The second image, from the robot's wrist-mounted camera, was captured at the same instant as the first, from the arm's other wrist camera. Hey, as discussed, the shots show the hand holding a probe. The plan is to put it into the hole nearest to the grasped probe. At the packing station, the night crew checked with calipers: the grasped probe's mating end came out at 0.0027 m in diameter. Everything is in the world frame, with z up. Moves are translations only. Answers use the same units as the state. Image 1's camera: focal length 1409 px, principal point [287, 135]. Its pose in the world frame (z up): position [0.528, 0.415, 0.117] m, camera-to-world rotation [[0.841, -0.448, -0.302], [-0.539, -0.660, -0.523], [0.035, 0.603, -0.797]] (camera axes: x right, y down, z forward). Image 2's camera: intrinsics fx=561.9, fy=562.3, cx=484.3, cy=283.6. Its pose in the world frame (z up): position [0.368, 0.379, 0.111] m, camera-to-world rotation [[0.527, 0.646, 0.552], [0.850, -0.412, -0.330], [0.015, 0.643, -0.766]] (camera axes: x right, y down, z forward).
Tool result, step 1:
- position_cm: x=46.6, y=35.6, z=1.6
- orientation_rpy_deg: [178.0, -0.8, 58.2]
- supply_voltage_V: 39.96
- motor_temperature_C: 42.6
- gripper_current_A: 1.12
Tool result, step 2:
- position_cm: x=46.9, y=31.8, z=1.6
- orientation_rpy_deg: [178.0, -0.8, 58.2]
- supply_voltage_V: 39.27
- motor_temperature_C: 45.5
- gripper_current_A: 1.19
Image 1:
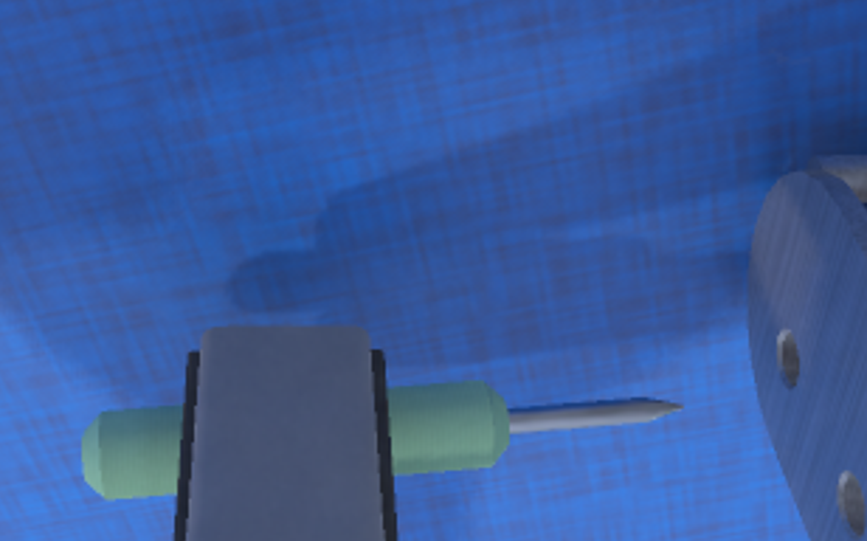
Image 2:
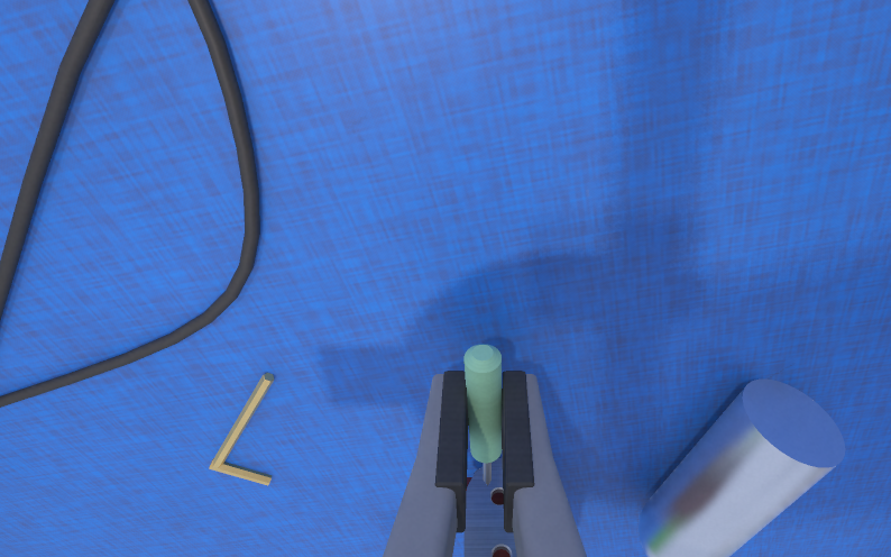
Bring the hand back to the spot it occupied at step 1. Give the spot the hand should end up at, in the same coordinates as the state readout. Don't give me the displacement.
x=46.6, y=35.6, z=1.6
